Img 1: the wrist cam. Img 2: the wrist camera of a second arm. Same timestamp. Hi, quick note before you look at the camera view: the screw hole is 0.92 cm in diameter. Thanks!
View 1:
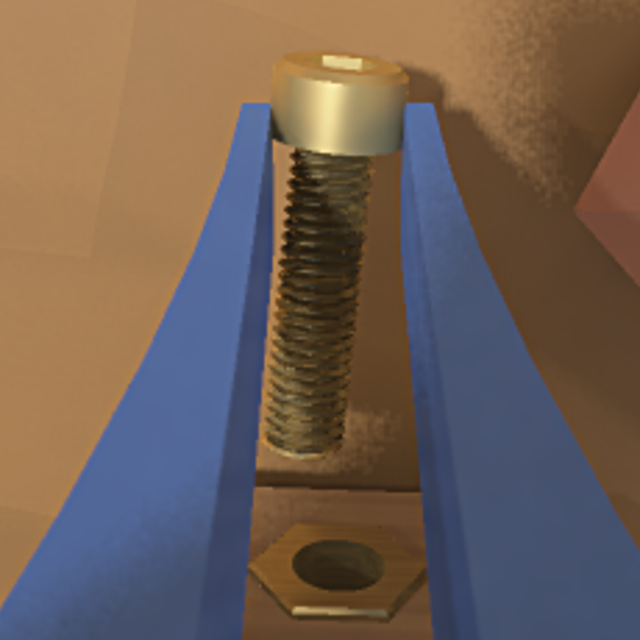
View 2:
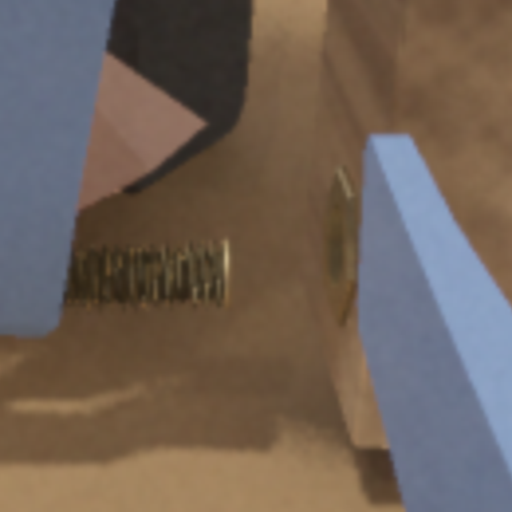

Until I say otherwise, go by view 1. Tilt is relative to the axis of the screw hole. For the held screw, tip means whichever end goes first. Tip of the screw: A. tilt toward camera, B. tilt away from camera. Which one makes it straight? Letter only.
B

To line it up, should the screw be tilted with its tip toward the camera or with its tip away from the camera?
Tilt it 4° with its tip away from the camera.

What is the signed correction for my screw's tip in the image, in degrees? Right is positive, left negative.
3°

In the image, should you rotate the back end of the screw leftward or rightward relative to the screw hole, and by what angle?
Leftward, 3°

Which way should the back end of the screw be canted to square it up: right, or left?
It should be canted left.

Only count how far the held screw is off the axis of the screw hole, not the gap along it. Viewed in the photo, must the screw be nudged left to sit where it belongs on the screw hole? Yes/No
No

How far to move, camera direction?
1.7 mm toward the camera.

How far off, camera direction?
1.7 mm too far from the camera.
